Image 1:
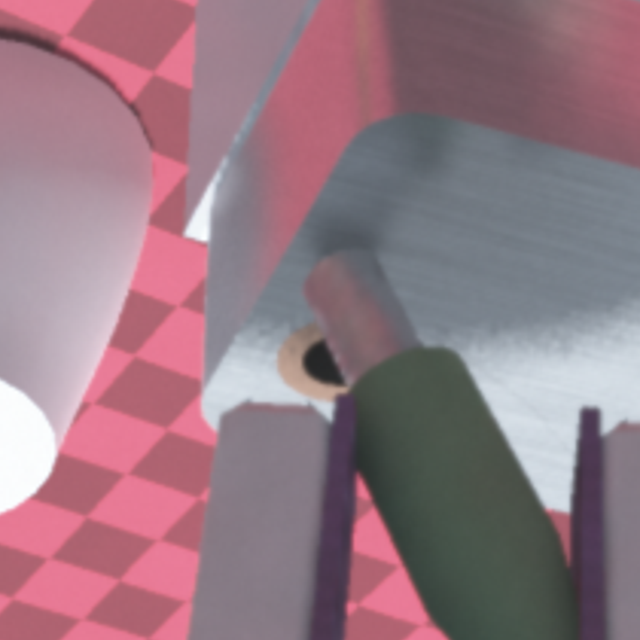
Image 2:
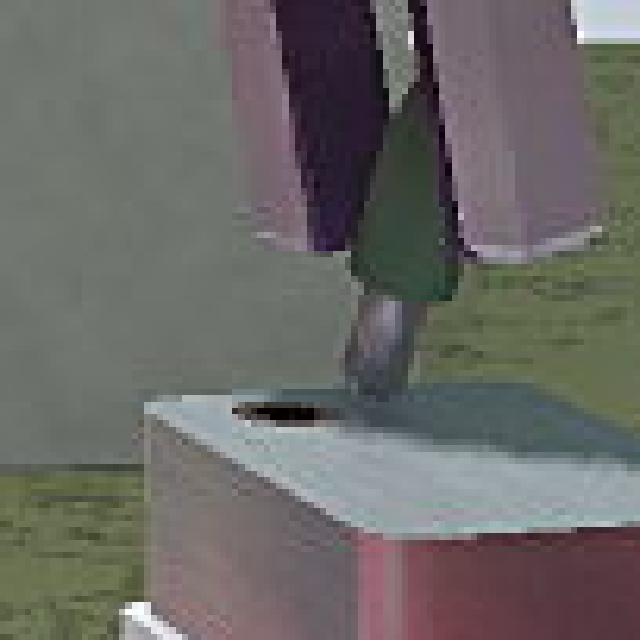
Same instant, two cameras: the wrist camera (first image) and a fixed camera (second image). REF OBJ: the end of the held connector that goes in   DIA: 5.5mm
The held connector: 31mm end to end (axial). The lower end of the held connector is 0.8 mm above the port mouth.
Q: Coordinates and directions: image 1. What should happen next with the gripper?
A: Swing the held connector's rear end 21° left, pivoting on its tip. Shift the held connector 11 mm away from the camera. Then guide it straight in.
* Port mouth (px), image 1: [342, 360]
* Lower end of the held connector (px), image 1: [336, 269]
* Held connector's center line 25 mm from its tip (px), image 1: [497, 582]
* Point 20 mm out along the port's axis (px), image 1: [350, 620]
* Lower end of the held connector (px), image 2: [370, 385]
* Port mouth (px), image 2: [287, 413]
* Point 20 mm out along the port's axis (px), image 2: [282, 184]
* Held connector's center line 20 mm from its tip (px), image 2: [427, 187]
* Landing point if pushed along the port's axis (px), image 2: [370, 395]
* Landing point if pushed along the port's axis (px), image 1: [336, 259]
